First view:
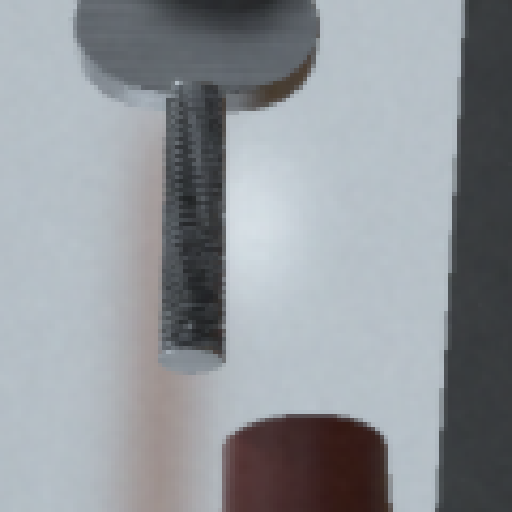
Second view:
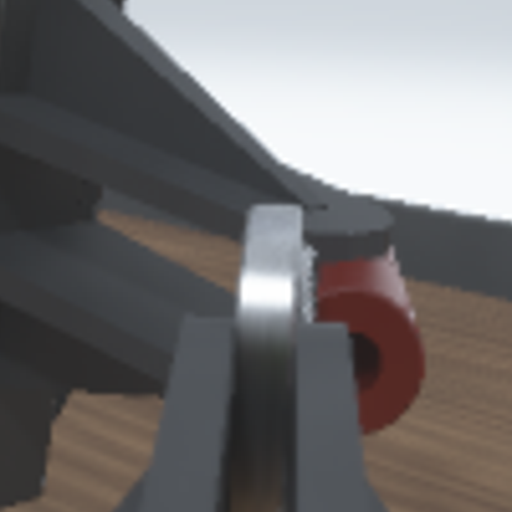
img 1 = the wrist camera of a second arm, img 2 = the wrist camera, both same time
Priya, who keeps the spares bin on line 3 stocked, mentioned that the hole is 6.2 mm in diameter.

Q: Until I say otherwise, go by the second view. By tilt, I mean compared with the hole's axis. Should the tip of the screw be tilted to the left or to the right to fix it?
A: The tip should be tilted to the left.
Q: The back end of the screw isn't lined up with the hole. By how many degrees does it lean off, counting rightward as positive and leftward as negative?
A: -3°
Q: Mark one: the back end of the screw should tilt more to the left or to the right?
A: right
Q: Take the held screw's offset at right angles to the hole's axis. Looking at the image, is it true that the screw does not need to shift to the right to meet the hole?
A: No
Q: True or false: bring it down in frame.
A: True
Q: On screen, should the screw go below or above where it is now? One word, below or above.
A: below
